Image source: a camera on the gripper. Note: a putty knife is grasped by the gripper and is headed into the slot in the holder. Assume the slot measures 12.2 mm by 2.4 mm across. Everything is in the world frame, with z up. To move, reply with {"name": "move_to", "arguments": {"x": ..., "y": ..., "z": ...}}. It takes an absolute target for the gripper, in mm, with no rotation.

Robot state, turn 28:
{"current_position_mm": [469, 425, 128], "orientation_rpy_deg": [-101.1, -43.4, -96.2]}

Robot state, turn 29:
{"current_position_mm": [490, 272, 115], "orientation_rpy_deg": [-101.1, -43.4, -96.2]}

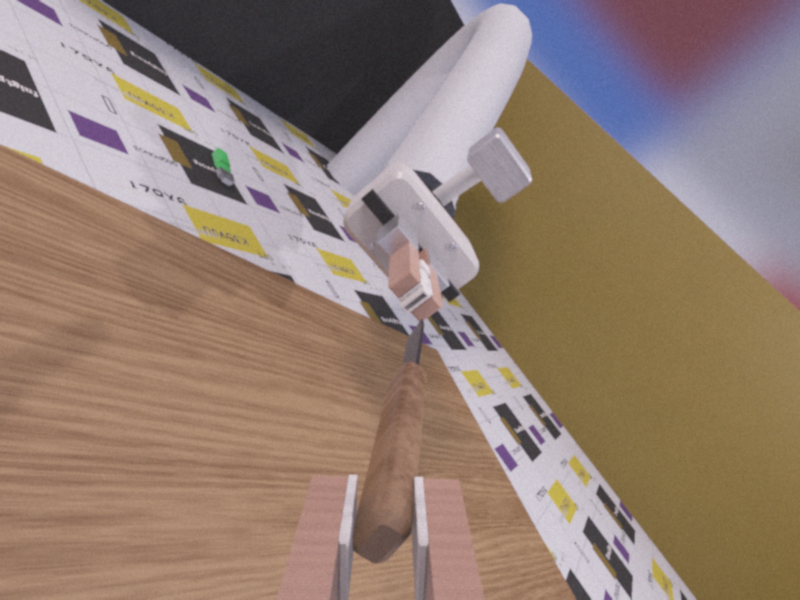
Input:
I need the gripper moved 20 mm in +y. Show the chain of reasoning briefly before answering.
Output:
Now at [490, 272, 115]
Move by [0, 20, 0]
x: 490 + 0 = 490
y: 272 + 20 = 292
z: 115 + 0 = 115
So: {"name": "move_to", "arguments": {"x": 490, "y": 292, "z": 115}}
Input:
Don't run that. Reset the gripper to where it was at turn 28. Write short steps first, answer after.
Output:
Now at [490, 272, 115]
Move by [-21, 153, 13]
x: 490 - 21 = 469
y: 272 + 153 = 425
z: 115 + 13 = 128
So: {"name": "move_to", "arguments": {"x": 469, "y": 425, "z": 128}}
